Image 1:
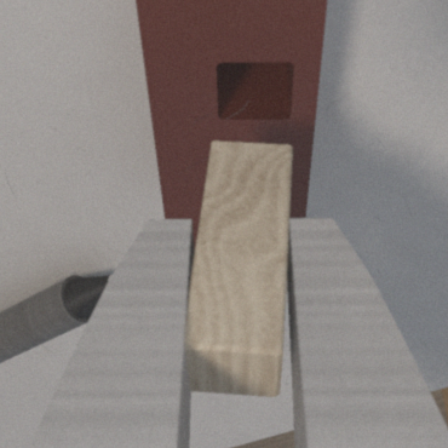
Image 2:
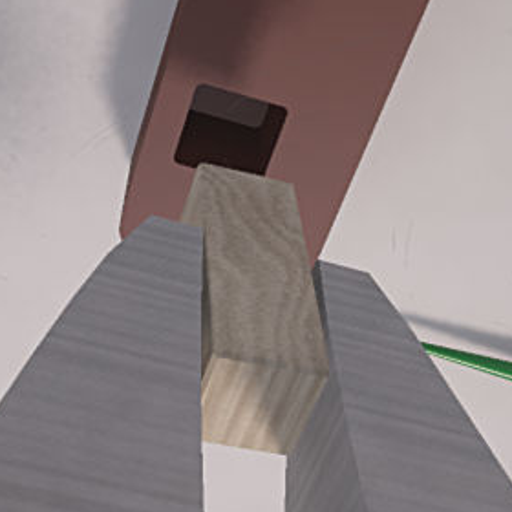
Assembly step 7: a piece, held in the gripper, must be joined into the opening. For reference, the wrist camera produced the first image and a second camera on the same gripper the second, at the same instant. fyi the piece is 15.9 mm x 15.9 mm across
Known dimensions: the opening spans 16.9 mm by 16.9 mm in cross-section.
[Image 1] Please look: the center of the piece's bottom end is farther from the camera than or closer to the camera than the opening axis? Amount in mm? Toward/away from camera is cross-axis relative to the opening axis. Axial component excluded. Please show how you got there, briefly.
Image 1: tip at (251, 168), opening at (254, 92)
Image 2: tip at (232, 211), opening at (229, 135)
Let g be the gap along the axis, d the offset away from image 1's camera, and s the offset to the right in image 1
s ≈ -1.1 mm
In image 1 it looks 15.3 mm out along the axis: 0.65 g + 0.76 d = 15.3
In image 2 it looks 12.1 mm out along the axis: 0.48 g - 0.85 d - 0.2 s = 12.1
Solving: g = 24.0 mm, d = -0.4 mm
So: 0.4 mm closer

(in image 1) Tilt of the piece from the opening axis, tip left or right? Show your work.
Tip at (251, 168)
30 mm back along its center line: (239, 293)
If it were straight, that would be at (254, 293)
The difference has a component of 14.8 px left
At about 5.71 px/mm, that's 14.8 / 5.71 = 2.6 mm
Its back end leans asin(2.6 / 30) = 5° that way, so its tip points right
So: right
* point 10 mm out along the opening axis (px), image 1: (255, 122)
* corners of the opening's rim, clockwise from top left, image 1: (216, 62), (294, 61), (290, 119), (218, 120)
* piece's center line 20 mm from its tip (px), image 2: (241, 287)
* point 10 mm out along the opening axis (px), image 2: (228, 164)
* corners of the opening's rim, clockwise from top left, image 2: (197, 81), (290, 108), (260, 186), (171, 162)
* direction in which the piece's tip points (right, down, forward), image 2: [-0.08, -0.59, 0.80]
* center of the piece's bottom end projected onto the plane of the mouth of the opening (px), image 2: (234, 139)
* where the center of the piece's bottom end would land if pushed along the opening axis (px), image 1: (250, 90)

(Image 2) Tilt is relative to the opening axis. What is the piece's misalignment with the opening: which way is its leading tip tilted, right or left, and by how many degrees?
Left, 5 degrees

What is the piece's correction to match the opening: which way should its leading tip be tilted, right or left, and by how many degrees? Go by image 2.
Right, 5 degrees
